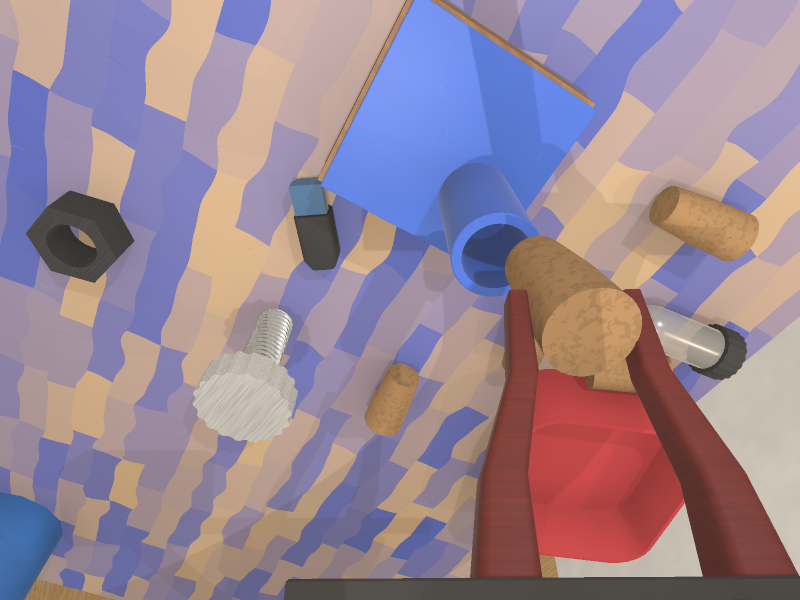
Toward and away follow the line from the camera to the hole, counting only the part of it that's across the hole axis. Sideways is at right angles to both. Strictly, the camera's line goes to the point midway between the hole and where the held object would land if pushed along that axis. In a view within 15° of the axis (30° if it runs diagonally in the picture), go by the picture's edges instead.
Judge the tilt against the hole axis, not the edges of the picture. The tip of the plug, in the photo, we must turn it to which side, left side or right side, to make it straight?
right
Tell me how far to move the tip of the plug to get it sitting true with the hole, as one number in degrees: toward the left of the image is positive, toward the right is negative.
-6°
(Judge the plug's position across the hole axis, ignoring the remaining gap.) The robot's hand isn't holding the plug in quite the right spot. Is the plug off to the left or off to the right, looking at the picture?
It's off to the right.
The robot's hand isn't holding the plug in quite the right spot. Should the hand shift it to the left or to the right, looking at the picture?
It should shift it to the left.
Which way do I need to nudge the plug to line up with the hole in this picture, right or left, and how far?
Left, 9.9 mm
